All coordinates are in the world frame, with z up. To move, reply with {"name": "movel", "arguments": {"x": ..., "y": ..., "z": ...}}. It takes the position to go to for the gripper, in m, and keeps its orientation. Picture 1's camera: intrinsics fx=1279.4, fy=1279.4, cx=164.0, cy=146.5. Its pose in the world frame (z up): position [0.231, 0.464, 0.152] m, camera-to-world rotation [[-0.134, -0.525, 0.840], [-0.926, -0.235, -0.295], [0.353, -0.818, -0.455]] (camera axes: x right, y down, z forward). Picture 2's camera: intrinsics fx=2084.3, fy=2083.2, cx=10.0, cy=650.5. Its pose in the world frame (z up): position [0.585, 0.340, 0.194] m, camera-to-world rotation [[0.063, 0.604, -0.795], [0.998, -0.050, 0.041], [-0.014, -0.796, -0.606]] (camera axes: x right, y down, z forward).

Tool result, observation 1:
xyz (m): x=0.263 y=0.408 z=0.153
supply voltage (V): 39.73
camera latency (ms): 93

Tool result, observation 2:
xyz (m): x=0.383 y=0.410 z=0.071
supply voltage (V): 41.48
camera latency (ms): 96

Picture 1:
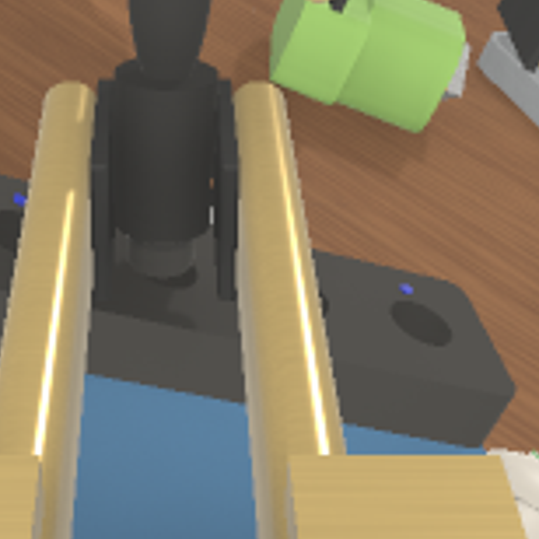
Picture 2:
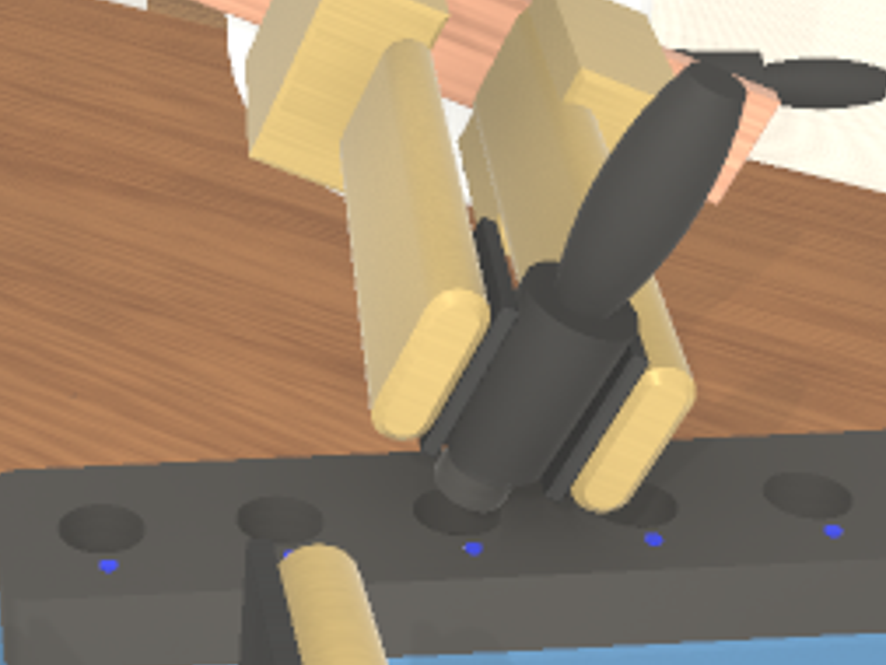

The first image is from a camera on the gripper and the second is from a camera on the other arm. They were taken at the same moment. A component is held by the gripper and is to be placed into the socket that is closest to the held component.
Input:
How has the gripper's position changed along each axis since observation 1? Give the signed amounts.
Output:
x=0.120 y=0.002 z=-0.082
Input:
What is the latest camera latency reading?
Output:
96 ms
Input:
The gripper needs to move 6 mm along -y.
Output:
{"name": "movel", "arguments": {"x": 0.383, "y": 0.404, "z": 0.071}}
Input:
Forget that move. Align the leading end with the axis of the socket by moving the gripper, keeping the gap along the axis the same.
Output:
{"name": "movel", "arguments": {"x": 0.385, "y": 0.408, "z": 0.071}}
